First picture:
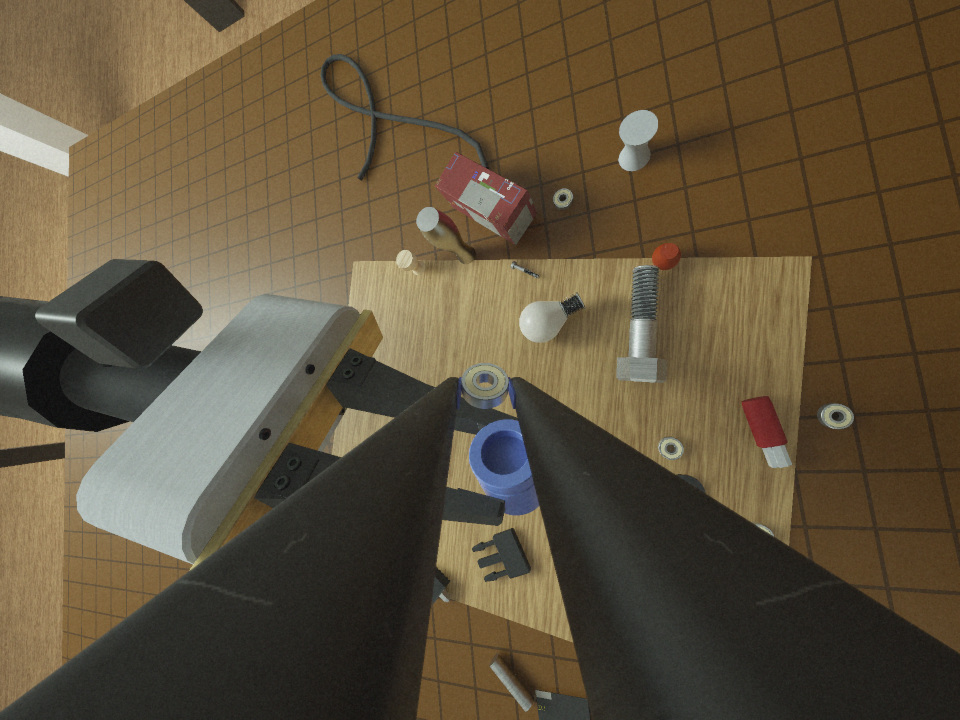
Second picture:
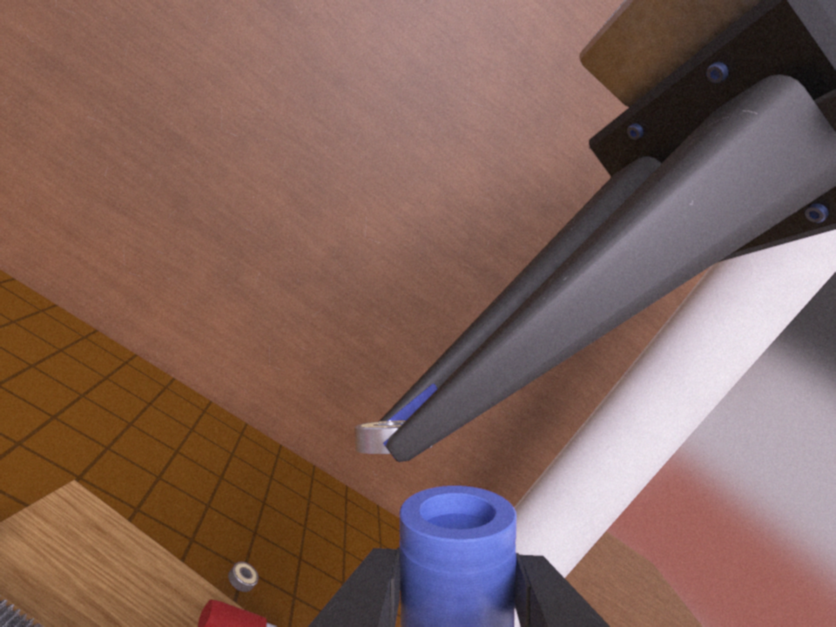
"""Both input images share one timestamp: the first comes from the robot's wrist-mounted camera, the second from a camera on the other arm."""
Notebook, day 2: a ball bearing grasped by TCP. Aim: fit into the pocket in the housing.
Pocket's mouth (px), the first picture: x=504, y=451
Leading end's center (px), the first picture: x=484, y=389
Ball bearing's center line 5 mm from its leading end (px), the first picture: x=485, y=381
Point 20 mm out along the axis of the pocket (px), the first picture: x=494, y=424
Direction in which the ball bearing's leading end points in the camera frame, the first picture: [0.00, 0.67, 0.74]
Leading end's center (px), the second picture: x=393, y=447
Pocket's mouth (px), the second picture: x=457, y=509
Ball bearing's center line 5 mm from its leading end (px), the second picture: x=392, y=425
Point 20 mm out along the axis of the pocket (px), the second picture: x=457, y=431
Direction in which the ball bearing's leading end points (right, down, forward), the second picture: [0.05, 0.99, -0.11]
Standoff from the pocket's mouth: 18.6 mm
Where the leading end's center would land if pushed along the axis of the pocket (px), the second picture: x=394, y=524
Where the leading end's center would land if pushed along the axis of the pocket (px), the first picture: x=494, y=415

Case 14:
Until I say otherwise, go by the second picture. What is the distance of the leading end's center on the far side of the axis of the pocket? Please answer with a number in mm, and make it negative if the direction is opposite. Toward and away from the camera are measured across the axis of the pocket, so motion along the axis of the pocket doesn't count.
-7.5

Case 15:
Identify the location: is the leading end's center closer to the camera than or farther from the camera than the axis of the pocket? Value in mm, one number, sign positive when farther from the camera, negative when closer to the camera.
-7.5

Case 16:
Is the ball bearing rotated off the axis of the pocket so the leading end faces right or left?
Right

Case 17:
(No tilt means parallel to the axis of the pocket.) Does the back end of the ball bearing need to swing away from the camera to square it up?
No

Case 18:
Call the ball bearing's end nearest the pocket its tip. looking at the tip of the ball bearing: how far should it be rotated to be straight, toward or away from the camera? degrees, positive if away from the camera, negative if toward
+13°

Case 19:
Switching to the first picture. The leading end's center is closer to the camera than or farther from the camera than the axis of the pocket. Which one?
Farther

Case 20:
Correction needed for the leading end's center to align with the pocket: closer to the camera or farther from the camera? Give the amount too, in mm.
Closer, 16.8 mm
